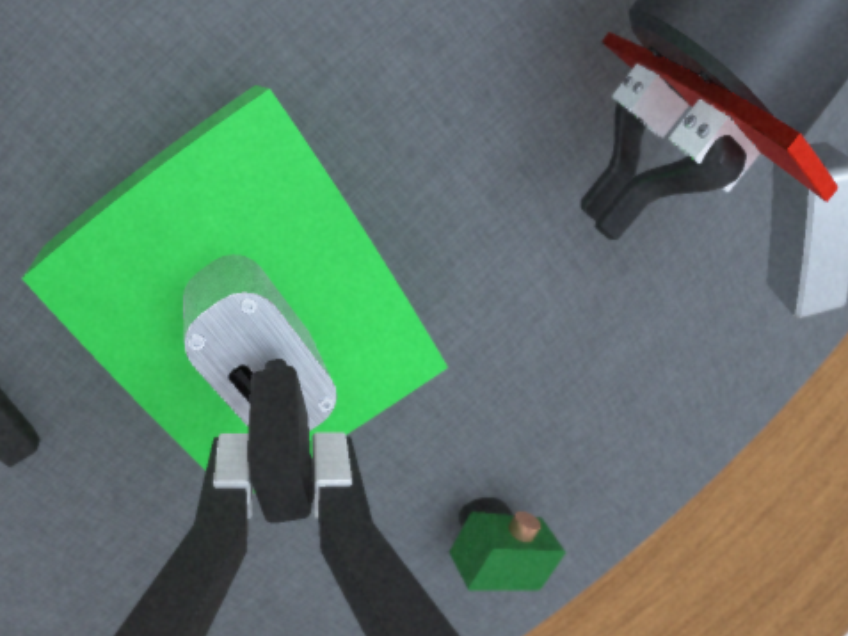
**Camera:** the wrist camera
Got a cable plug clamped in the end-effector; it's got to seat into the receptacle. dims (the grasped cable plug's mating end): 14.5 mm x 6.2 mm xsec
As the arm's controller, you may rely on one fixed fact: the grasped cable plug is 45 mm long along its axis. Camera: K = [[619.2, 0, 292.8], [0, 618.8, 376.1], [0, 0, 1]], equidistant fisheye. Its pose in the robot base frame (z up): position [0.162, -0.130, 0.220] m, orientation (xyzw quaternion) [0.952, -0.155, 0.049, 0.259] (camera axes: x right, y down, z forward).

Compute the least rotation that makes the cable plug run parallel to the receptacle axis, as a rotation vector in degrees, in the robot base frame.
[-3, 10, 0]
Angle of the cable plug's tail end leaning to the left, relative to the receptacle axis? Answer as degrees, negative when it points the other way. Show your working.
Leading end at (280, 380)
30 mm back along its center line: (280, 452)
If it were straight, that would be at (299, 442)
The difference has a component of 21.0 px to the left
At about 4.22 px/mm, that's 21.0 / 4.22 = 5.0 mm
Its tail end leans asin(5.0 / 30) = 10° that way, so its leading end points to the right
Final answer: 10
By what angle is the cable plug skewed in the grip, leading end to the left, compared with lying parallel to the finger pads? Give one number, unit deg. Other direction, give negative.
0
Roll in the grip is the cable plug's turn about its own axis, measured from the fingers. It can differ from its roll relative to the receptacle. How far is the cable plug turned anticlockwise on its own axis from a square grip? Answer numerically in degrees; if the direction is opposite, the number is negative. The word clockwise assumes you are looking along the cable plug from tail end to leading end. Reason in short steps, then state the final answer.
Across its leading end, its midline runs from (269, 382) to (291, 378)
Square in the fingers, that would run from (268, 380) to (291, 380)
So it's rolled about 13° anticlockwise
Final answer: 13
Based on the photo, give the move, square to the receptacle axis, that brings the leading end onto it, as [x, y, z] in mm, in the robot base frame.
[-8.6, -0.6, 0.0]
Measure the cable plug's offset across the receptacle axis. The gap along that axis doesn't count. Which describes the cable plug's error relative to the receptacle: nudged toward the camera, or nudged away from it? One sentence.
It's nudged toward the camera.
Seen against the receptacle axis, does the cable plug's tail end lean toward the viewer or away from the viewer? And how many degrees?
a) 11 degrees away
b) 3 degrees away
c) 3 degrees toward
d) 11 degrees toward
b
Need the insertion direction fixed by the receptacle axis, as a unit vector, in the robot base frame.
[0.00, 0.00, -1.00]
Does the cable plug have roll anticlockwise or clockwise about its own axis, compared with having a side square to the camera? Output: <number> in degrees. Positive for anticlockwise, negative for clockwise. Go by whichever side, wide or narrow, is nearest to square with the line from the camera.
13
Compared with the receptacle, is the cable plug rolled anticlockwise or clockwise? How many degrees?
clockwise, 20 degrees
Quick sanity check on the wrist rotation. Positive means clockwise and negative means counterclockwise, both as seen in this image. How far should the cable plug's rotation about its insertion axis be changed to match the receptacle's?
-20°
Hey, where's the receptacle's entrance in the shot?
(250, 386)
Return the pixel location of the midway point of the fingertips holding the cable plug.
(282, 451)
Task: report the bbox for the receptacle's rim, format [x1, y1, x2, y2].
[228, 365, 271, 407]
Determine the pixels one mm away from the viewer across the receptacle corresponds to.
3.1
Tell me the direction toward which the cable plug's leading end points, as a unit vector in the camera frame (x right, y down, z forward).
[-0.02, -0.56, 0.83]
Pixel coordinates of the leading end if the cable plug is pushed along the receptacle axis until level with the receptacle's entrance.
(278, 375)
